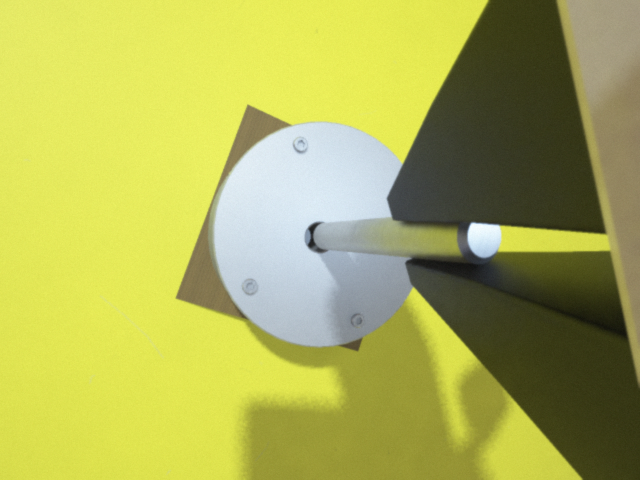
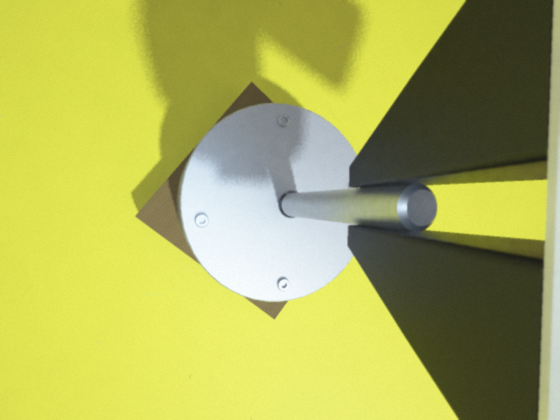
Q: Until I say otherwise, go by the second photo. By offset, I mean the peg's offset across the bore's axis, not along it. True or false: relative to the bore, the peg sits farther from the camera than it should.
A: False
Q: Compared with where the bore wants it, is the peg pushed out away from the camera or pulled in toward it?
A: Pulled in
